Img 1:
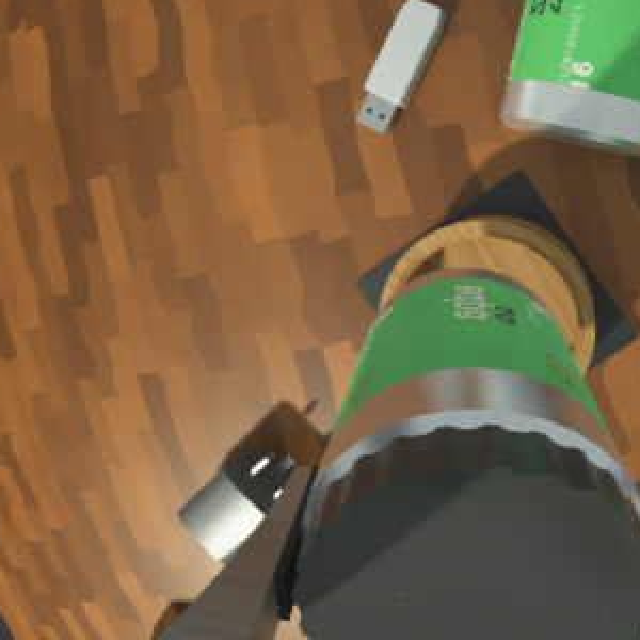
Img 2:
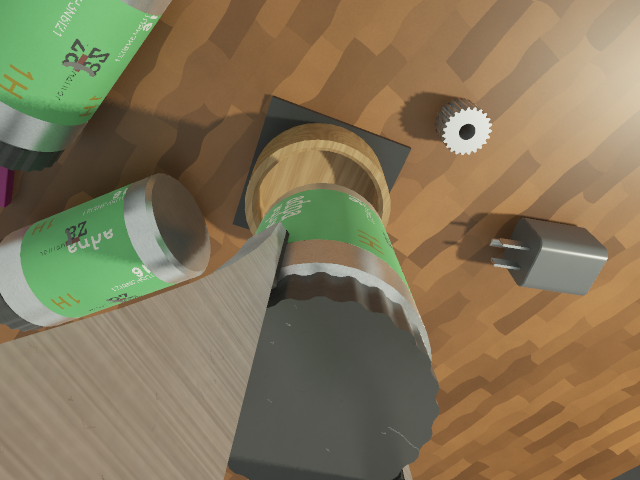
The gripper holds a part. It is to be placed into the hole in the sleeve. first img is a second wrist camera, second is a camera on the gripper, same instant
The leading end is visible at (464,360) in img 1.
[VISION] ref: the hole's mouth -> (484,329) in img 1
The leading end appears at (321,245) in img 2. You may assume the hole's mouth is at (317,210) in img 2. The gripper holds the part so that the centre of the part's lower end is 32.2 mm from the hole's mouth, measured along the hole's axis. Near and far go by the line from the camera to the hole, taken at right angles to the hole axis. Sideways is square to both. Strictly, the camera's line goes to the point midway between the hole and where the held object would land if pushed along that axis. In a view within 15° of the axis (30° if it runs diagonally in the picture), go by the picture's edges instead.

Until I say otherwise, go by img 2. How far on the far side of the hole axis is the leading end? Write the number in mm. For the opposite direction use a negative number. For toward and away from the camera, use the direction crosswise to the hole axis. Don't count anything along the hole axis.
+0.2

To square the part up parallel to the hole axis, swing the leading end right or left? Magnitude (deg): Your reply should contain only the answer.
1 degree left

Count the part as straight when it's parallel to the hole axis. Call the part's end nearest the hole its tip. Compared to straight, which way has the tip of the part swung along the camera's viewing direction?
Away from the camera

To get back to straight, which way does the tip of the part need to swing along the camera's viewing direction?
Toward the camera
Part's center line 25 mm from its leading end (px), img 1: (466,397)
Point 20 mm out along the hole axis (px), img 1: (475,344)
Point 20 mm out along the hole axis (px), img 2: (317,230)
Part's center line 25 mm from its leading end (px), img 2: (320,267)
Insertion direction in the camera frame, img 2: [0.00, -0.51, 0.86]
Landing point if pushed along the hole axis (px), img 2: (321,210)
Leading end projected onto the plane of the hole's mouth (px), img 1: (480,333)
